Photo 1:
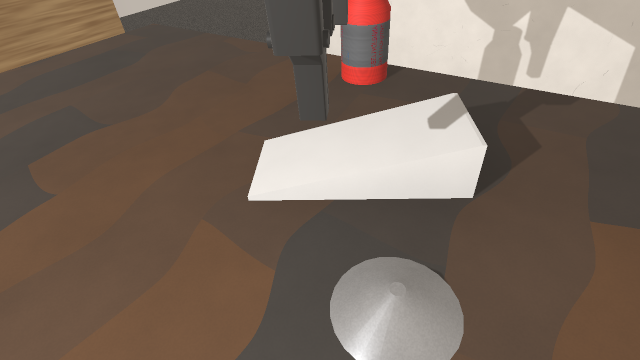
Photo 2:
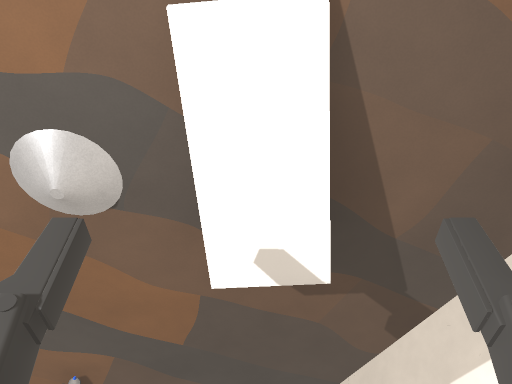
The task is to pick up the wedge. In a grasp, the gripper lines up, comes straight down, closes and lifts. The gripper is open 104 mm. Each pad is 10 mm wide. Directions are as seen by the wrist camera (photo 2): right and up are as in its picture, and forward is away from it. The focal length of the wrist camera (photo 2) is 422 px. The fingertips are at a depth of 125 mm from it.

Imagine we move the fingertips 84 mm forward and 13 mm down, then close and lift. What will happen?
It's held firmly, and lifts cleanly.

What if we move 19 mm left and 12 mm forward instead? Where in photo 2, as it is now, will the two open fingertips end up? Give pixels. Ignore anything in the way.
(43, 225) and (363, 226)
